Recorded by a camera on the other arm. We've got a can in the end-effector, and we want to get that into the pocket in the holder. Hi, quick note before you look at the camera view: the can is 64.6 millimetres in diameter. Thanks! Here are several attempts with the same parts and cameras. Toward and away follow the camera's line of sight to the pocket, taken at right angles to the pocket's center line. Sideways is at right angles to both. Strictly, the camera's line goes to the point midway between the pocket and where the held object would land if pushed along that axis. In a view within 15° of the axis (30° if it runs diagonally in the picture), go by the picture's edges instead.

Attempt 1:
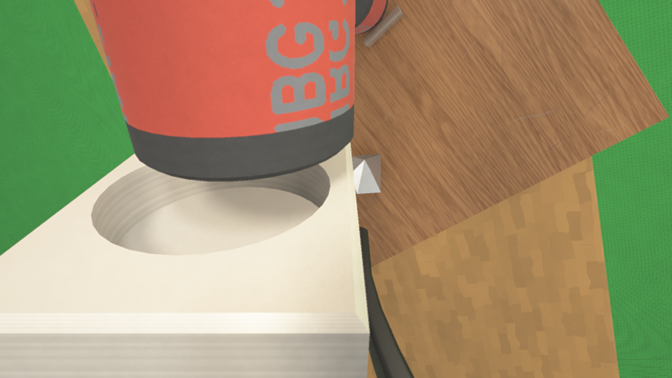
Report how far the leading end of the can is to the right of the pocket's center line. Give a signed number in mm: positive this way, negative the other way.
11
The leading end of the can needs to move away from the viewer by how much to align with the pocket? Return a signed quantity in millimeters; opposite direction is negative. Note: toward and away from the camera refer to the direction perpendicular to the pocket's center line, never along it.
-9
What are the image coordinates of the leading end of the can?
(251, 138)
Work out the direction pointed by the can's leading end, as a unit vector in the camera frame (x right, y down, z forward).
[0.01, 0.88, 0.47]
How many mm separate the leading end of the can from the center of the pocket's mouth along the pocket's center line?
11 mm

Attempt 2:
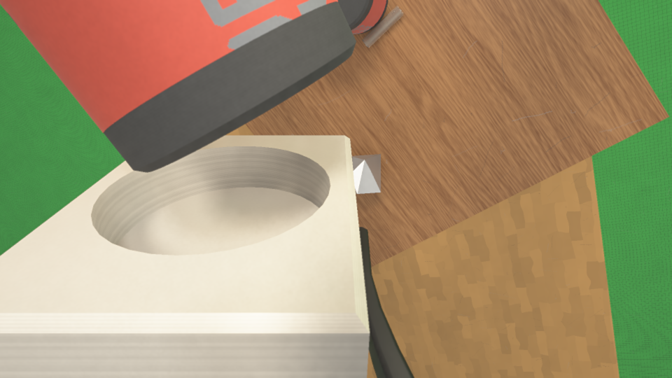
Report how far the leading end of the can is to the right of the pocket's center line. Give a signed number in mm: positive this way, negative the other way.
11
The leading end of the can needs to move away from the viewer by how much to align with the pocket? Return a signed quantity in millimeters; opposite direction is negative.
4
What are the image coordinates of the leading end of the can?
(251, 109)
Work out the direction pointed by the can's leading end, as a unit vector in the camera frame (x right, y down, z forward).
[0.46, 0.81, 0.35]
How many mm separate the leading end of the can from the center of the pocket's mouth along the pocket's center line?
23 mm

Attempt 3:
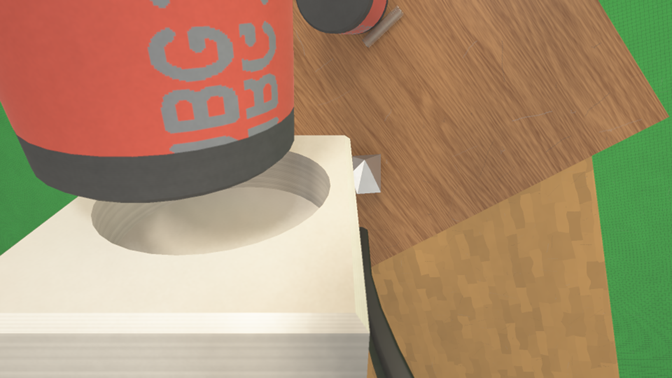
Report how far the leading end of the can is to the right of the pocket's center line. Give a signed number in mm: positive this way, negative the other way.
-9
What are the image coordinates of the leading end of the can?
(178, 142)
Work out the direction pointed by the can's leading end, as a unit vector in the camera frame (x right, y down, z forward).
[-0.05, 0.85, 0.53]
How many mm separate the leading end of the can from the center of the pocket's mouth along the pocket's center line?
14 mm

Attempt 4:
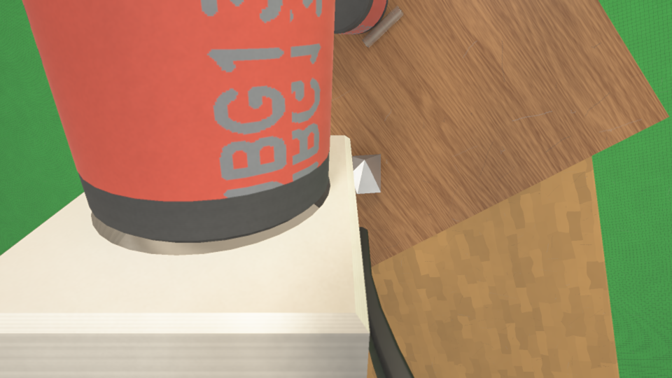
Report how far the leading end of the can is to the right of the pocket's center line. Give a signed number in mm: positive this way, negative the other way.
0
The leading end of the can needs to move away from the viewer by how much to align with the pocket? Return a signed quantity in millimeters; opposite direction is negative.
0
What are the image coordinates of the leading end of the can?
(219, 181)
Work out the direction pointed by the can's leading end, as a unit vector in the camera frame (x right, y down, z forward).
[-0.04, 0.88, 0.47]
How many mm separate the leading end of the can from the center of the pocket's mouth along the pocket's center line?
1 mm

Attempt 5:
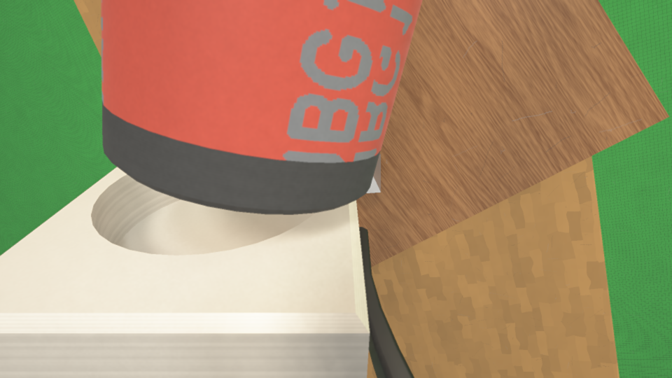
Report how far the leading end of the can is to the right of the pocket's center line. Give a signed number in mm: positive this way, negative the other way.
9
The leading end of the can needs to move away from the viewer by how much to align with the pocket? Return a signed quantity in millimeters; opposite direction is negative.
11
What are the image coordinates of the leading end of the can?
(249, 160)
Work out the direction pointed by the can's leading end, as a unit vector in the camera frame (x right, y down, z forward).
[-0.22, 0.91, 0.35]
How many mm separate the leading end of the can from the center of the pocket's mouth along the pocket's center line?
12 mm

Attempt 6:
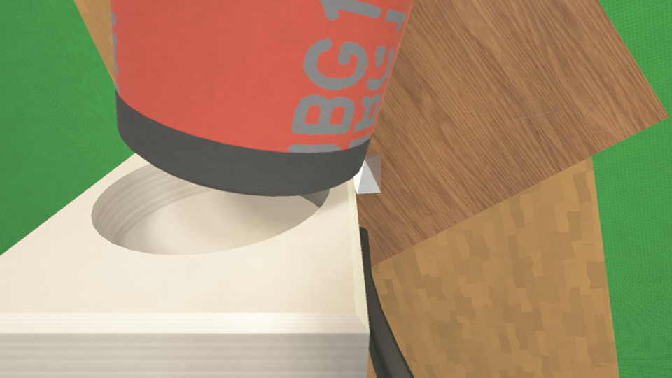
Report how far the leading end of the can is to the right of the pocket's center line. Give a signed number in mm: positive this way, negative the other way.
11
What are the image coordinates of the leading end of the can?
(251, 138)
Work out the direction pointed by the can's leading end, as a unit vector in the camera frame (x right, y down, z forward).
[-0.24, 0.85, 0.47]
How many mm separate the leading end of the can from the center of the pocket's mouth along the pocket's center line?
14 mm
